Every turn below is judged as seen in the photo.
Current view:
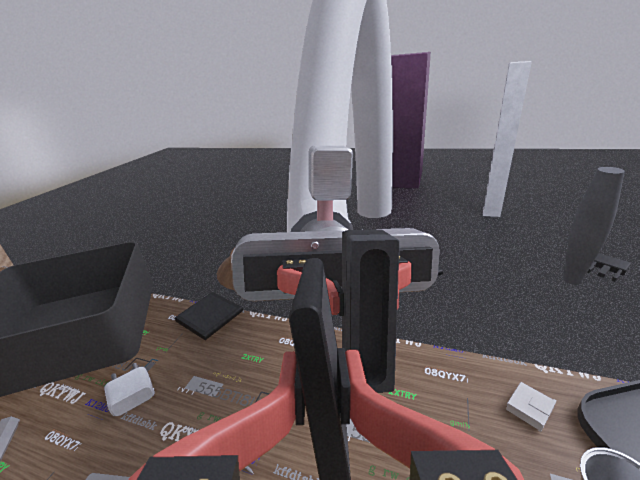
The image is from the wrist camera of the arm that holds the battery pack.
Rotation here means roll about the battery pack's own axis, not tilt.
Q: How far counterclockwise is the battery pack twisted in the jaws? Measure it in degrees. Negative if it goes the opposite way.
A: 8.7
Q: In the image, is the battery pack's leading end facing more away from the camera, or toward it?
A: away
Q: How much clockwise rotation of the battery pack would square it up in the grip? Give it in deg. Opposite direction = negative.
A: 8.7
